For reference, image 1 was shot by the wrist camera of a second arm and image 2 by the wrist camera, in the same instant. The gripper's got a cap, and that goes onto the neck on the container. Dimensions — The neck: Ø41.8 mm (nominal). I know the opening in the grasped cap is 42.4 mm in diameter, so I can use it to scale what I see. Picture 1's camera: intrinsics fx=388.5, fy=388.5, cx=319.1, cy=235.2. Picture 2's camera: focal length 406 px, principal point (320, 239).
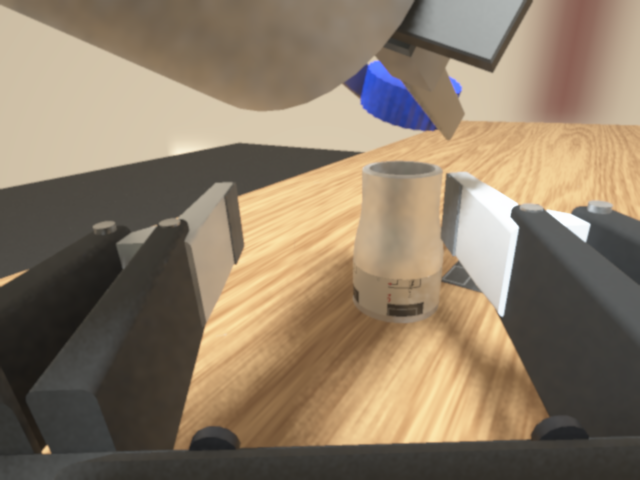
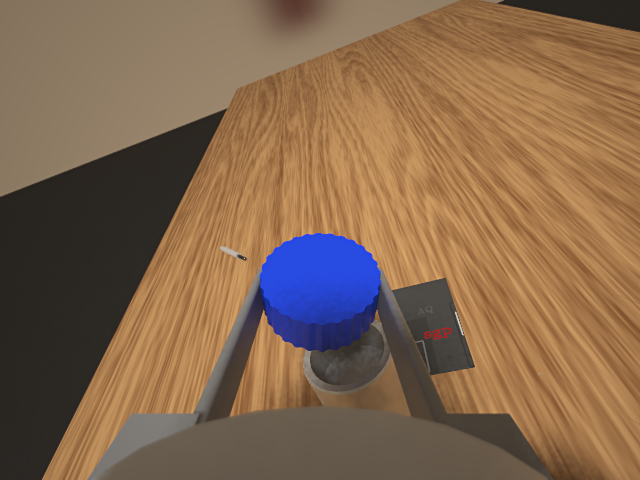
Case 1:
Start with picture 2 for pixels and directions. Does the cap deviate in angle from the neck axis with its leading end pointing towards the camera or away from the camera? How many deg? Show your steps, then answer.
Leading end at (320, 301)
10 mm back along its center line: (320, 286)
If it were straight, that would be at (311, 284)
The difference has a component of 3.8 px towards the camera
At about 1.58 px/mm, that's 3.8 / 1.58 = 2.4 mm
Its upper end leans asin(2.4 / 10) = 14° that way, so its leading end points away from the camera
Final answer: 14 deg away
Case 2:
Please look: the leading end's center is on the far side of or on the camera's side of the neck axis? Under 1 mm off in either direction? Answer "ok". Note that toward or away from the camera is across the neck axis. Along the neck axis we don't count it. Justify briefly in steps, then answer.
Picture 2: leading end at (320, 301), neck at (346, 350)
Picture 1: leading end at (404, 110), neck at (401, 167)
Let g be the gap along the axis, d the offset away from picture 2's camera, and s the offset to the right in picture 2
s ≈ -0.8 mm
In picture 2 it looks 21.9 mm out along the axis: 0.67 g + 0.74 d = 21.9
In picture 1 it looks 28.8 mm out along the axis: 0.98 g + 0.2 d - 0.02 s = 28.8
Solving: g = 28.6 mm, d = 3.7 mm
Final answer: Far side
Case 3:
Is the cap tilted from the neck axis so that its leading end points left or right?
Left
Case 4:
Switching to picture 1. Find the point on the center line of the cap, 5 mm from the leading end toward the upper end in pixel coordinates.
(407, 101)
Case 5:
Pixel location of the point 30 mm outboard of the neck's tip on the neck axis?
(405, 108)
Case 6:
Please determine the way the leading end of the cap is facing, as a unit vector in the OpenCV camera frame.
[-0.16, 0.75, 0.64]
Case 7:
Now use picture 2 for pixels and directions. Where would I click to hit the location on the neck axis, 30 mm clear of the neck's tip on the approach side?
(323, 304)
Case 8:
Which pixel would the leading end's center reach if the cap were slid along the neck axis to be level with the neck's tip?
(341, 345)
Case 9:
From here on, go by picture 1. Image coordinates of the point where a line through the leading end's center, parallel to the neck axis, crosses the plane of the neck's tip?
(401, 166)
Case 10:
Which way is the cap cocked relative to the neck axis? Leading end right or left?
Left
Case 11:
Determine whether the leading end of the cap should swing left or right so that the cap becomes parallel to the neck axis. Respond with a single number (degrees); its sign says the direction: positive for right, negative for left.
14
